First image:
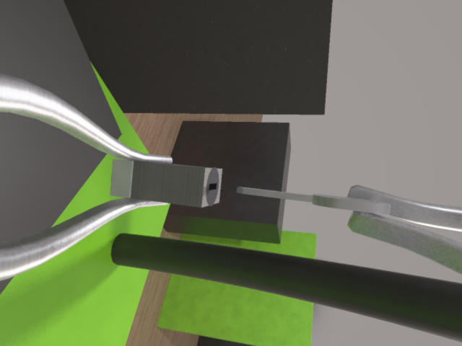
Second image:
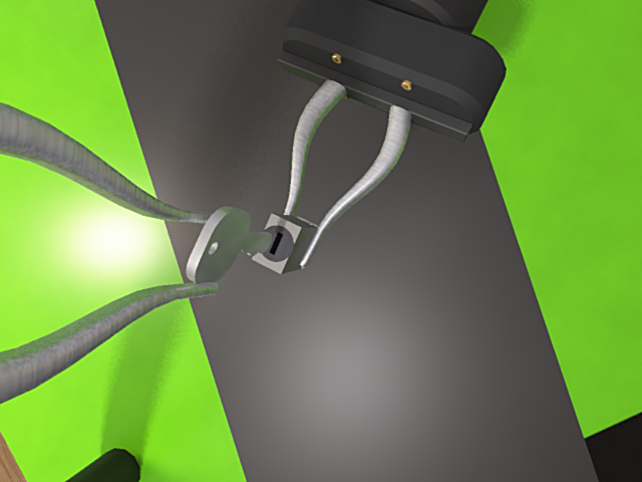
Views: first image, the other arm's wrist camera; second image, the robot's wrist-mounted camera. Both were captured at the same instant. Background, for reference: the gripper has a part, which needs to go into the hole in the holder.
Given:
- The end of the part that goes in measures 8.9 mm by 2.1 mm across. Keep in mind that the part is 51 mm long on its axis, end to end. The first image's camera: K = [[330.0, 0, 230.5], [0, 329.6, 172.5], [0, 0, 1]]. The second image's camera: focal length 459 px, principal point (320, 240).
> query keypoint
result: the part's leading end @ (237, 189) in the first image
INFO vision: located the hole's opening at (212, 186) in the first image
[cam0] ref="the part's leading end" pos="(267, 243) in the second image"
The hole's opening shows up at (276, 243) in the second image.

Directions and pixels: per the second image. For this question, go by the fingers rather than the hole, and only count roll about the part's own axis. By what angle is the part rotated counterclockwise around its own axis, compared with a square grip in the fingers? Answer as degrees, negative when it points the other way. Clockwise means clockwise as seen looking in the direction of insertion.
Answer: -22
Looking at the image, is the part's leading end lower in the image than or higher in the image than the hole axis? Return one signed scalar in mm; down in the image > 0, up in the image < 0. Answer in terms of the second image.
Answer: -0.2
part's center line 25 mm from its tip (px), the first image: (306, 198)
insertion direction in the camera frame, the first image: [-0.96, -0.10, 0.26]
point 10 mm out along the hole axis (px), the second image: (267, 244)
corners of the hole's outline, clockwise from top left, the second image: (278, 231), (283, 234), (274, 255), (269, 252)
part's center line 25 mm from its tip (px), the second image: (240, 244)
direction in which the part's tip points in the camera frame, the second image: [0.25, -0.01, 0.97]
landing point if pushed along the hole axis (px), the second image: (276, 243)
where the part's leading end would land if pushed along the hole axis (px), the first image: (212, 186)
